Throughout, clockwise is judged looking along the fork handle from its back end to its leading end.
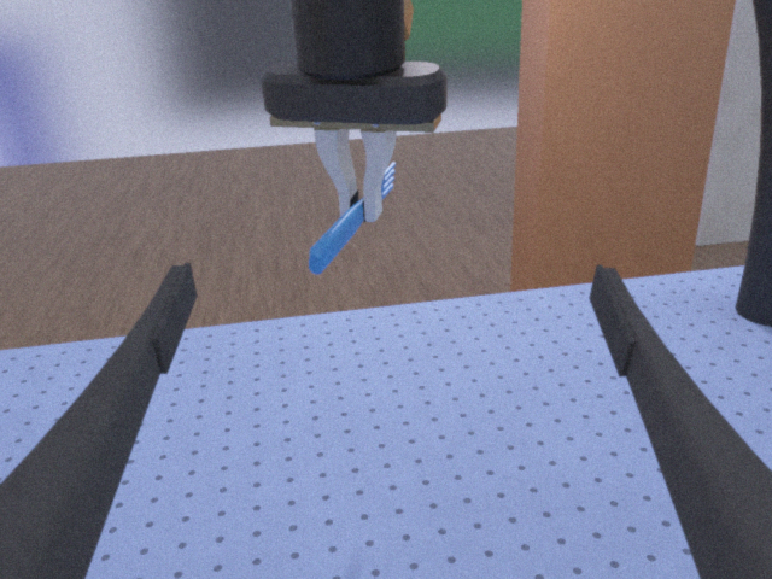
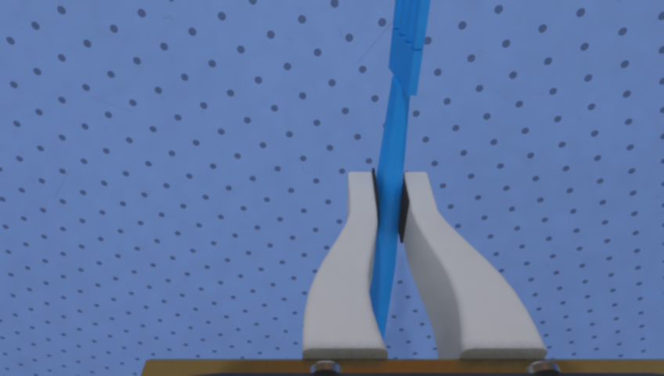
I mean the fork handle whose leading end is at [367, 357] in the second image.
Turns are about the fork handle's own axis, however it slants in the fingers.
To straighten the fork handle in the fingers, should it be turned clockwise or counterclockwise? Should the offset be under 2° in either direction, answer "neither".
Clockwise

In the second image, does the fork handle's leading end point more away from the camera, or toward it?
Away

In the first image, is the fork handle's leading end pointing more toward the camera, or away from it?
Toward
